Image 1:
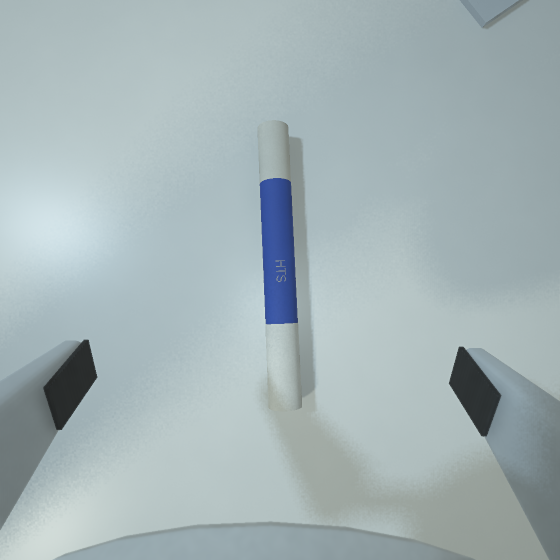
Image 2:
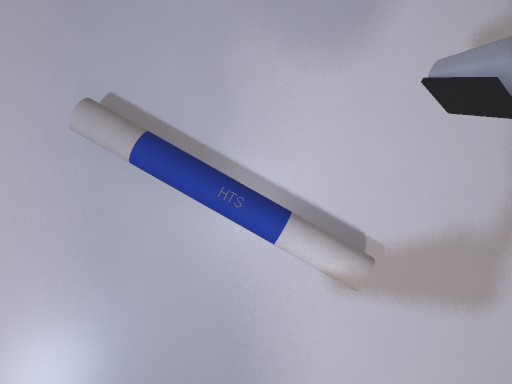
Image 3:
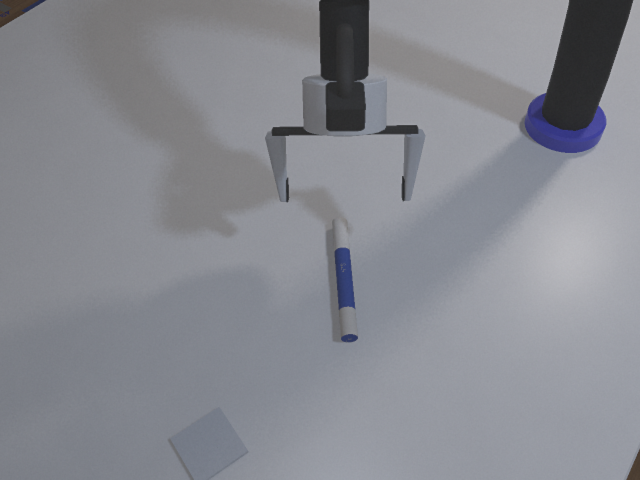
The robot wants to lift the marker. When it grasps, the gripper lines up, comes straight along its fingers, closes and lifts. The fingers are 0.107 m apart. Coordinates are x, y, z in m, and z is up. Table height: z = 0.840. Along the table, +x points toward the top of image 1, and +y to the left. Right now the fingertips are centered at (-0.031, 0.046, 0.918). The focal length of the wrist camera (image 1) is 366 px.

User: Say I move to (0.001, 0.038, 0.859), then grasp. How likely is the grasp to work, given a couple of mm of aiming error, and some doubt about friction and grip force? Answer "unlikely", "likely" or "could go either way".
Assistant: unlikely

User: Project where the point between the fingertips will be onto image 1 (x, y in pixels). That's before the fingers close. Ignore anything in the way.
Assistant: (290, 273)

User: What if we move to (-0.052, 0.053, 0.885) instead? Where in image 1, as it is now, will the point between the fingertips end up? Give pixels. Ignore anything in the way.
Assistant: (256, 405)

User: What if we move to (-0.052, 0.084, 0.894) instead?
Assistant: (165, 411)

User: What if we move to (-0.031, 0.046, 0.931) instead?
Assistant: (274, 368)

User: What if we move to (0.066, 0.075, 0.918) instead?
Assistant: (182, 52)

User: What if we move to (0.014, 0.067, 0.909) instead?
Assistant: (209, 219)

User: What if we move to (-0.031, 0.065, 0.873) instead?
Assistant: (228, 347)

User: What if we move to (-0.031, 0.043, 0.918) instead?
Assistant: (284, 361)
